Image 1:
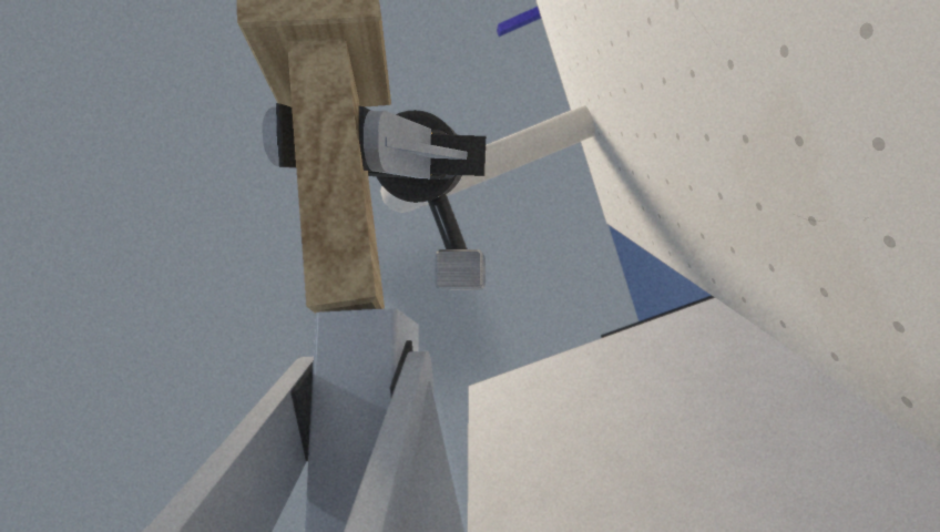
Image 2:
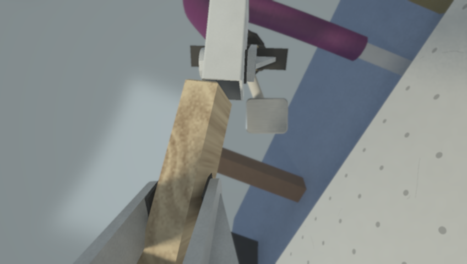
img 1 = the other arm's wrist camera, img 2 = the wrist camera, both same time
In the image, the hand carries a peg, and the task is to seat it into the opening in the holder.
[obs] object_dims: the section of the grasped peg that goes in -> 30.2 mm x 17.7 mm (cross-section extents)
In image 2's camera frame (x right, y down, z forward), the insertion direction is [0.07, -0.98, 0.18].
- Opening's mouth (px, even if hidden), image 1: [373, 319]
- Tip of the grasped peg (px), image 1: [351, 316]
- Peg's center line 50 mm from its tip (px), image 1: [336, 166]
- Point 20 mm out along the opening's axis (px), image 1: [374, 252]
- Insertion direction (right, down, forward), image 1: [0.05, 0.96, -0.26]
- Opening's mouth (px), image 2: [224, 91]
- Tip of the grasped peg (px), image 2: [211, 91]
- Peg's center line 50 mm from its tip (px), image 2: [190, 179]
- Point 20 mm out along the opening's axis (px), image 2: [222, 124]
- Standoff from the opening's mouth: 1.6 mm
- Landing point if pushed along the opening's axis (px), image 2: [211, 88]
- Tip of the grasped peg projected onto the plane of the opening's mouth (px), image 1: [351, 322]

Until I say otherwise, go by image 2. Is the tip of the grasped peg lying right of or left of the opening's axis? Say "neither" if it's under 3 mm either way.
Left

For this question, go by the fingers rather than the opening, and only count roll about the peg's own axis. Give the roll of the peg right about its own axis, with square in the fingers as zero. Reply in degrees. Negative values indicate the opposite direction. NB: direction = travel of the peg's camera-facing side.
-9

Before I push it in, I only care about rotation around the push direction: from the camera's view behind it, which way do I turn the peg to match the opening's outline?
Clockwise

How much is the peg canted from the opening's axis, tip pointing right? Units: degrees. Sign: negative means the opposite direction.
8

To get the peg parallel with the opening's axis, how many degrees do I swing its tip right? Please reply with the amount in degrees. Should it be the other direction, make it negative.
-8

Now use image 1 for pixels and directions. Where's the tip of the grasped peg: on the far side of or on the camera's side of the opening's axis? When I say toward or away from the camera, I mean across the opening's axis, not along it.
Far side

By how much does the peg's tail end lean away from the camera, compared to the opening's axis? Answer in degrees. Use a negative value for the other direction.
3

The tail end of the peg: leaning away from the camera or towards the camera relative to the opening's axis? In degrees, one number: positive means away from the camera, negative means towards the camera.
3
